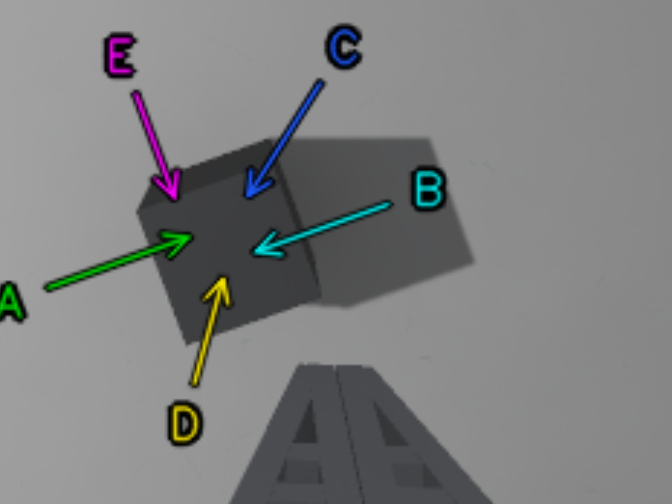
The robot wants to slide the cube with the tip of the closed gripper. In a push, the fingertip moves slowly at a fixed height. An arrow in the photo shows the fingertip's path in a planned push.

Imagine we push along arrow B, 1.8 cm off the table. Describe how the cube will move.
It slides, and turns clockwise by about 25° (seen from above).
